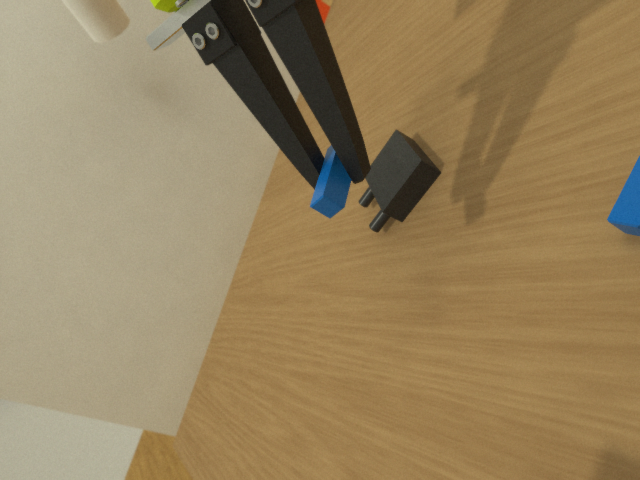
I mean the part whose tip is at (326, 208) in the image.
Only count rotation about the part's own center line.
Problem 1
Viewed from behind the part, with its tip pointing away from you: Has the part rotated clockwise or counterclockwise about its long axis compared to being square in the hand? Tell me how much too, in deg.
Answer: clockwise, 20°
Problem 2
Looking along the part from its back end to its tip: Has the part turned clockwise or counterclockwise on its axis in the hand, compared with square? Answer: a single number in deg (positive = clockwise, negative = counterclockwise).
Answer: 20
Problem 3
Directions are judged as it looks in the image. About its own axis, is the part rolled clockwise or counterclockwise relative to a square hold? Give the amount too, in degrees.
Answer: counterclockwise, 20°
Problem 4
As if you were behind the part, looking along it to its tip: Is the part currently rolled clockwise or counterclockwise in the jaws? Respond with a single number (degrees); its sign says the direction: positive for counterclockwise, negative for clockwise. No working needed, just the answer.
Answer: -20
